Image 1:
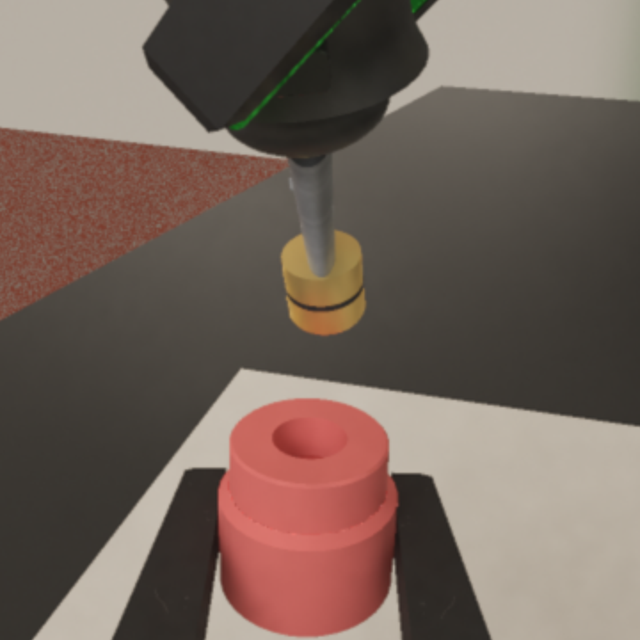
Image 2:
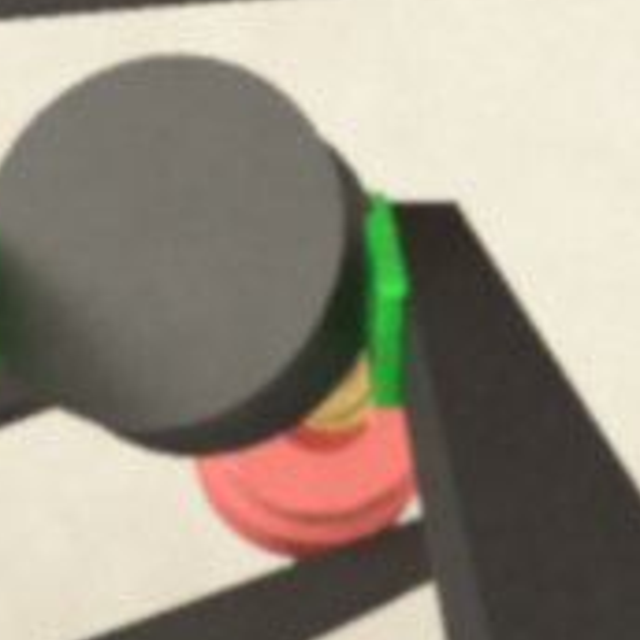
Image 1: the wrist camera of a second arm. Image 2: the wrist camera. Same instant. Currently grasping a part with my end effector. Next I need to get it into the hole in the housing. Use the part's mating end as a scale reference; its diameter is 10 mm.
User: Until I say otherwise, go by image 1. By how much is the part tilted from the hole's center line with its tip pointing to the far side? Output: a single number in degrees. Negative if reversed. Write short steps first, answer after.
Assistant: If it were straight, the part would be seen about 66° from end-on
It's seen about 48° from end-on
Its back end leans 66 - 48 = 18° to the near side, so its tip points to the far side
Final answer: 18
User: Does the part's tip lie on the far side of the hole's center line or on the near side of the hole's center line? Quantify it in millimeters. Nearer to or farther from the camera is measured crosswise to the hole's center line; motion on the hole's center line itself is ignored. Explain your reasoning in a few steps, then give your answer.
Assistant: Image 1: tip at (327,309), hole at (309,437)
Image 2: tip at (336,376), hole at (321,400)
Let g be the gap along the axis, d the offset away from image 1's camera, and s the offset to the right in image 1
s ≈ 1.9 mm
In image 1 it looks 16.3 mm out along the axis: 0.84 g + 0.54 d = 16.3
In image 2 it looks 0.6 mm across the axis (right is positive): 0.8 d + 0.61 s = 0.6
Solving: g = 19.9 mm, d = -0.7 mm
Final answer: Near side, 0.7 mm
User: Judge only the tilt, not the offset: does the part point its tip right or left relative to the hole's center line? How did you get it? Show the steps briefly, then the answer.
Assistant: Tip at (327,309)
30 mm back along its center line: (304,107)
If it were straight, that would be at (335,79)
The difference has a component of 28.9 px left
At about 8.72 px/mm, that's 28.9 / 8.72 = 3.3 mm
Its back end leans asin(3.3 / 30) = 6° that way, so its tip points right
Final answer: Right
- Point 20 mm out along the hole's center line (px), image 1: (313,305)
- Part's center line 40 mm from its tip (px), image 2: (187,263)
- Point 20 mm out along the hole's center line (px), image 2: (335,354)
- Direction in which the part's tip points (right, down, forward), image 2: [0.34, 0.29, 0.89]
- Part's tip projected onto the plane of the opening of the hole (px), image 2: (322,420)
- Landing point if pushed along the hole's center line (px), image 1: (322,440)
